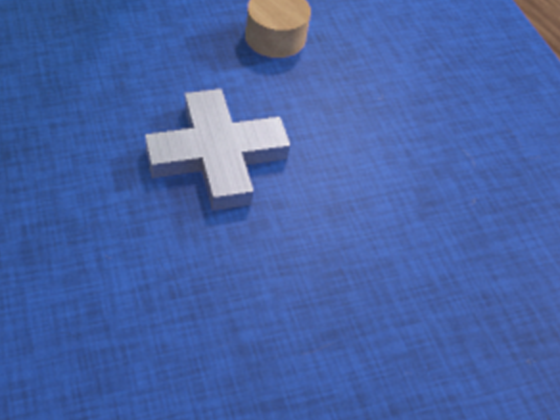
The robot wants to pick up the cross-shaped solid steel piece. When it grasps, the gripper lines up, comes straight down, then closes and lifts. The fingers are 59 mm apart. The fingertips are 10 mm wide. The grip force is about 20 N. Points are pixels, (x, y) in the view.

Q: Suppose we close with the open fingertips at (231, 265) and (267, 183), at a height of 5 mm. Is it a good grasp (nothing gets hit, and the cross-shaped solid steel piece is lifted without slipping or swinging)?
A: No
